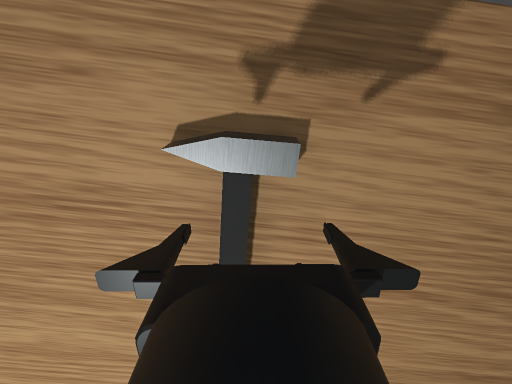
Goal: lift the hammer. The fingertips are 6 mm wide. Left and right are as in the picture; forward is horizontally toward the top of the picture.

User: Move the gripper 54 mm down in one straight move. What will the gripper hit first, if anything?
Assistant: Nothing
